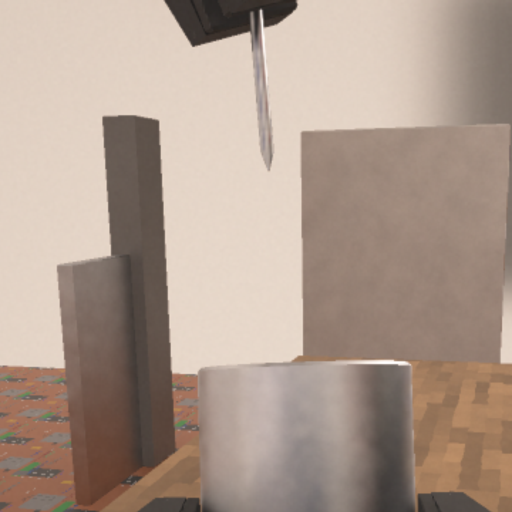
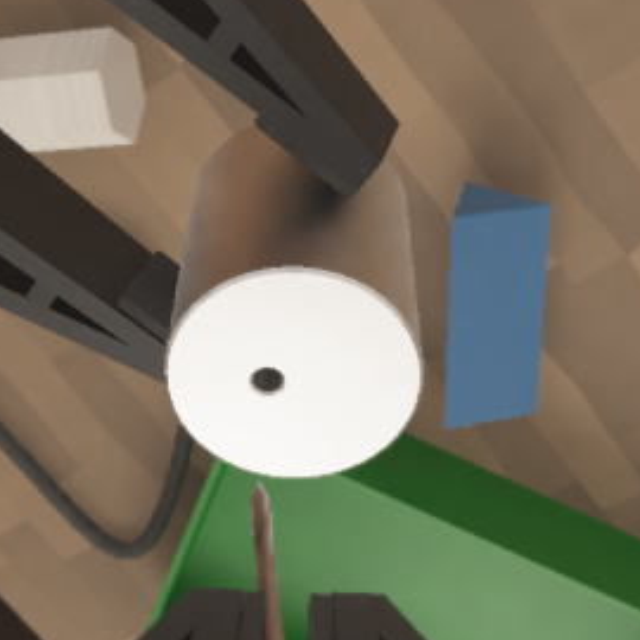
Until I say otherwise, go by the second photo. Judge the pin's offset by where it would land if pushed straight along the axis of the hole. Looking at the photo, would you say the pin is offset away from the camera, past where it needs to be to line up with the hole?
No
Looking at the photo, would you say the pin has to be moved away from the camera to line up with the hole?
Yes
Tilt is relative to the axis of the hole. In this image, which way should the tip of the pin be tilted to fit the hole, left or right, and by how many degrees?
Right, 6 degrees
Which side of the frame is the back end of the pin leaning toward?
Right
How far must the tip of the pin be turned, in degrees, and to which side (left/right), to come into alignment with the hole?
6 degrees, right
